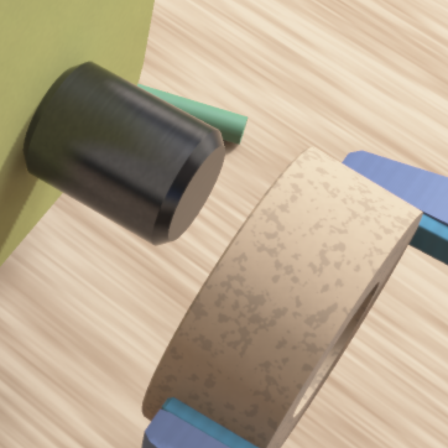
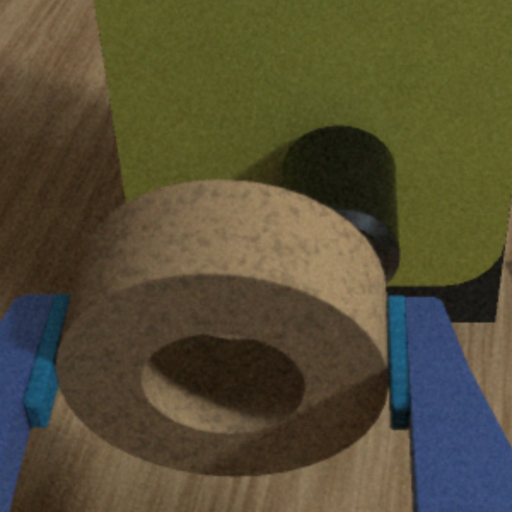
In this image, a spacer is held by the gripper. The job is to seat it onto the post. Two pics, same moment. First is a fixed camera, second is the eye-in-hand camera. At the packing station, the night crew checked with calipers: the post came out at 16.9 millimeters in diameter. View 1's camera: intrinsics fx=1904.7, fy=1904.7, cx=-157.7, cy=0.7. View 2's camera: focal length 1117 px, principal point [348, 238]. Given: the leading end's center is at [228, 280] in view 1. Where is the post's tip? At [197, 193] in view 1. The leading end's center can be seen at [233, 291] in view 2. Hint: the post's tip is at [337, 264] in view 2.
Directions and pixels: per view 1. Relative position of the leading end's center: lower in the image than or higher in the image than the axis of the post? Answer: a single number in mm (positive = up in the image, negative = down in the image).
-7.4
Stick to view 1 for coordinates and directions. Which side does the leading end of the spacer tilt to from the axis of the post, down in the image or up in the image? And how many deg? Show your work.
Leading end at [228, 280]
10 mm back along its center line: [301, 328]
If it were straight, that would be at [303, 324]
The difference has a component of 4.1 px down in the image
At about 8.56 px/mm, that's 4.1 / 8.56 = 0.5 mm
Its tail end leans asin(0.5 / 10) = 3° that way, so its leading end points up in the image
So: 3° up
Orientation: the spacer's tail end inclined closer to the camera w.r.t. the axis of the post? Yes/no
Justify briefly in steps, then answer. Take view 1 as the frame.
If it were straight, the spacer would be seen about 80° from end-on
It's seen about 84° from end-on
Its tail end leans 84 - 80 = 4° farther from the camera, so its leading end points closer to the camera
So: no
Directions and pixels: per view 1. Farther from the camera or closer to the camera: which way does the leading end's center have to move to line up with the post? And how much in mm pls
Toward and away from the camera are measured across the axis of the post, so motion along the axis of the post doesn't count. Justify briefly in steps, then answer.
View 1: leading end at [228, 280], post at [197, 193]
View 2: leading end at [233, 291], post at [337, 264]
Let g be the gap along the axis, d the offset away from view 1's camera, and s the offset downward in view 1
s ≈ 7.4 mm
In view 1 it looks 8.1 mm out along the axis: 0.98 g + 0.21 d = 8.1
In view 2 it looks -12.9 mm across the axis (right is positive): 0.58 d - 0.81 s = -12.9
Solving: g = 10.8 mm, d = -11.9 mm
So: 11.9 mm farther
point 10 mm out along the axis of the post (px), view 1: [267, 233]
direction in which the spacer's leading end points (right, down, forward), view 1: [-0.79, -0.50, 0.35]
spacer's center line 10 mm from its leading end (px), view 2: [226, 354]
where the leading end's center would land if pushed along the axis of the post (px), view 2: [239, 233]
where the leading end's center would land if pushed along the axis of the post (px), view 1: [149, 235]
